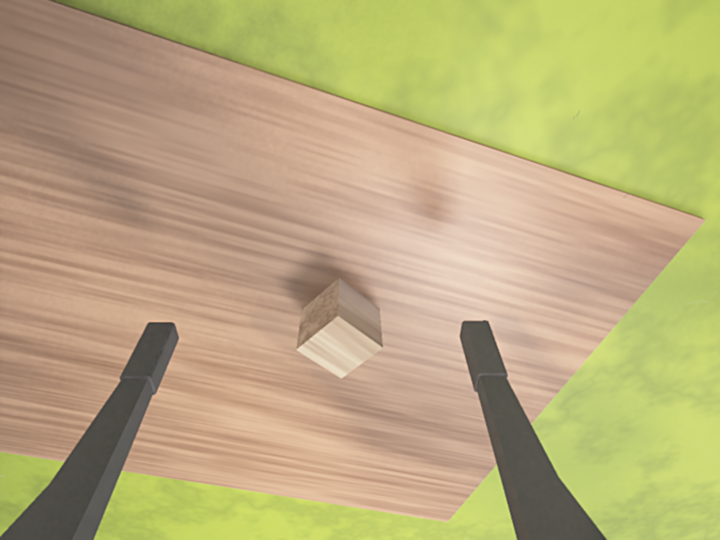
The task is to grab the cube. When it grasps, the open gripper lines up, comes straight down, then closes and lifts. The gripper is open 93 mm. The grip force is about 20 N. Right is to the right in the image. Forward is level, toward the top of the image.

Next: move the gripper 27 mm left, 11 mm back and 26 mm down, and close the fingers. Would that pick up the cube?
No.

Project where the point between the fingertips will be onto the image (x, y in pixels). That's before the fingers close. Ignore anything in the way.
[255, 305]

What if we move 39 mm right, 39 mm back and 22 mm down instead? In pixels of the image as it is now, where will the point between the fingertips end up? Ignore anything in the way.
[420, 361]

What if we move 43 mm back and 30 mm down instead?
[328, 355]

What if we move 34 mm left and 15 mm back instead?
[224, 363]

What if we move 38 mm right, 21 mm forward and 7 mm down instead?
[437, 263]

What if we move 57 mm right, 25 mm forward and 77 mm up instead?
[631, 529]

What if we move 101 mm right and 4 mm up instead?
[628, 334]
